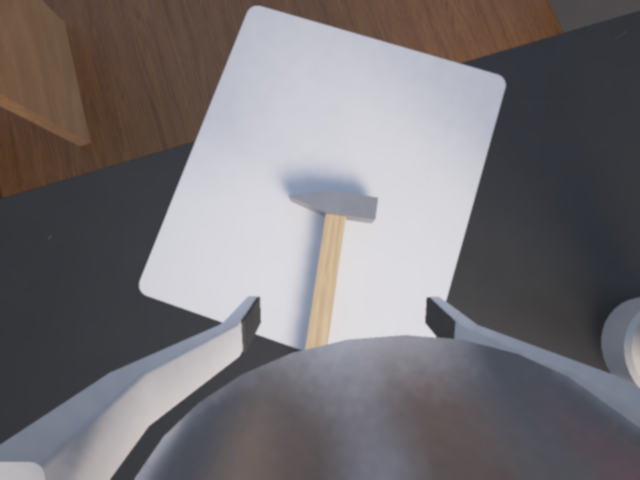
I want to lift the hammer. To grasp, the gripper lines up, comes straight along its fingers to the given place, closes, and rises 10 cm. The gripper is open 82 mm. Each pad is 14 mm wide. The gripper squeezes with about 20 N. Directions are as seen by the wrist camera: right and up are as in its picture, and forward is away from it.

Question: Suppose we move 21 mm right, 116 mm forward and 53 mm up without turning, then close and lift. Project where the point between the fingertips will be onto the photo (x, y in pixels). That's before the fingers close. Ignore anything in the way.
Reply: (354, 220)

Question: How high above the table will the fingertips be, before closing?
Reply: 5 mm

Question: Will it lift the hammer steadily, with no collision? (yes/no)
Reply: yes

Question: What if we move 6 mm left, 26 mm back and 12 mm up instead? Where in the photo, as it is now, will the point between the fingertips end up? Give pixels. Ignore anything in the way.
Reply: (332, 297)

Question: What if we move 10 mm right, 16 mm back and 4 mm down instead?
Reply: (368, 328)
